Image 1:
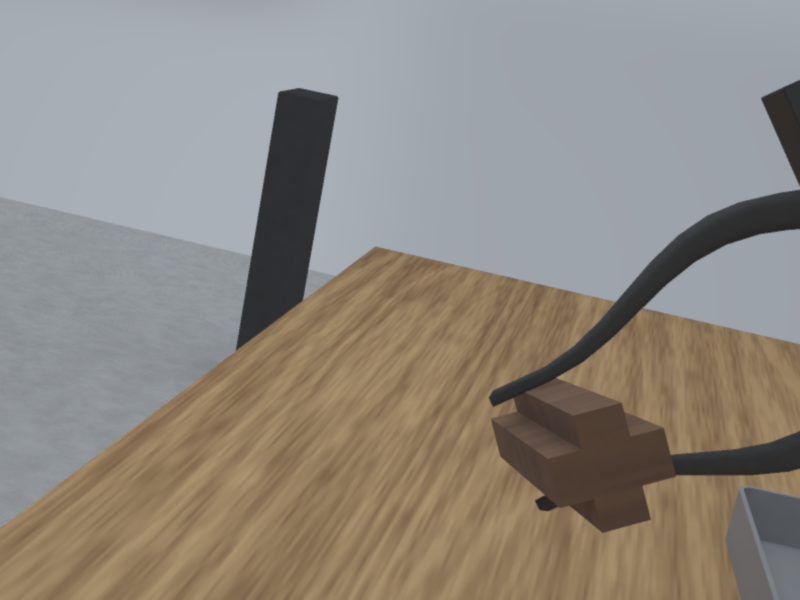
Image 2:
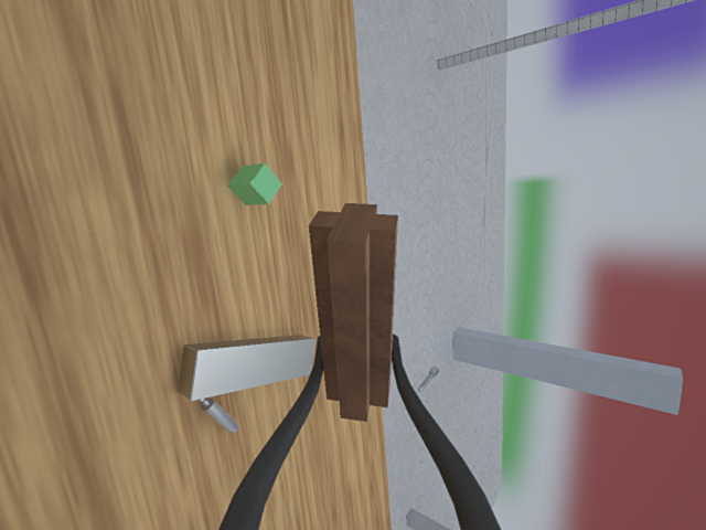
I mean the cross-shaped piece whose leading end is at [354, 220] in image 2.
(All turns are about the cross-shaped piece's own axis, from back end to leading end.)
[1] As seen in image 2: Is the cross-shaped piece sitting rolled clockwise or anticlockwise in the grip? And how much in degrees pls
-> clockwise, 10°
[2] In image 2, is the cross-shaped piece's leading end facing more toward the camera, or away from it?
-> toward
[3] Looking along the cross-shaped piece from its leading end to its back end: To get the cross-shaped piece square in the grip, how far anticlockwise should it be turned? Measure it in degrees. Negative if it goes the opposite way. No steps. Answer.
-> 10
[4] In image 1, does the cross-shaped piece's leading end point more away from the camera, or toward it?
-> toward
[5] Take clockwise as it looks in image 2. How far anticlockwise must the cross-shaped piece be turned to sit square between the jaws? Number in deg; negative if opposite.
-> 10
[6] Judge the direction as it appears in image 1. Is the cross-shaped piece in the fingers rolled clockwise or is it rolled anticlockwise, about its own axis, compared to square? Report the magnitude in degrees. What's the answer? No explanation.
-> clockwise, 10°
